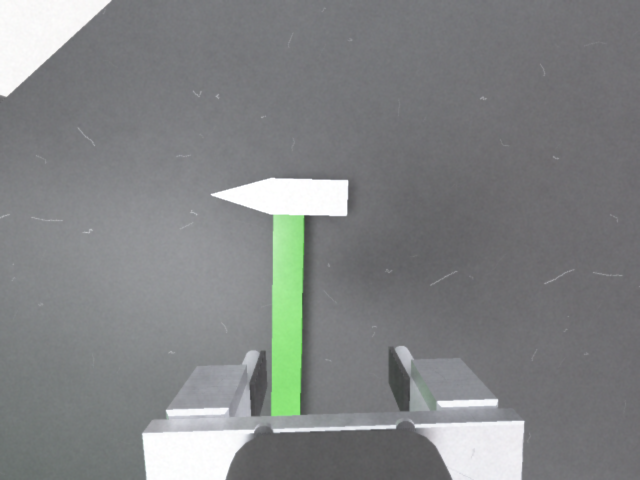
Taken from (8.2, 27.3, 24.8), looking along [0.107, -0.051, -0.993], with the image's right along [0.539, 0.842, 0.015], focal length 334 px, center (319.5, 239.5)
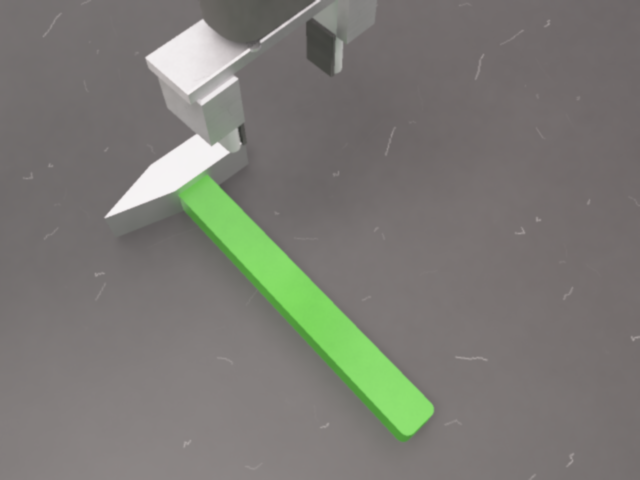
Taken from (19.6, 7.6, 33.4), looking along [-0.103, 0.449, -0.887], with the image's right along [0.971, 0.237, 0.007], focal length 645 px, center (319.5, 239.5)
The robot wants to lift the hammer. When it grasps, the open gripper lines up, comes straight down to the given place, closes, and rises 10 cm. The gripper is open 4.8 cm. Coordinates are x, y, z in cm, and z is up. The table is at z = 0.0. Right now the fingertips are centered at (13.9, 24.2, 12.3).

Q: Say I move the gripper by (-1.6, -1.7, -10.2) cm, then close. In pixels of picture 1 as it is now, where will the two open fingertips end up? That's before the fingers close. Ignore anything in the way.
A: (254, 289) and (323, 287)

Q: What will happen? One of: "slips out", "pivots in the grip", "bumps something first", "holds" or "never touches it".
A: never touches it

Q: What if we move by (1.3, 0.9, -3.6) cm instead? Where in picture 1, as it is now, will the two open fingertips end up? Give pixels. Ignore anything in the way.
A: (306, 343) and (401, 340)

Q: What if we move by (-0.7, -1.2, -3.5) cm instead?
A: (249, 333) and (345, 330)

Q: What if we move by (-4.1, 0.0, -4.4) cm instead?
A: (234, 261) and (328, 259)

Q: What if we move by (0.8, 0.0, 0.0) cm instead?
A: (277, 384) and (398, 380)

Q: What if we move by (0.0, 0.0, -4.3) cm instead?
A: (278, 327) and (370, 324)

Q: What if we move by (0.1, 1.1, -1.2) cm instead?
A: (292, 343) and (404, 340)
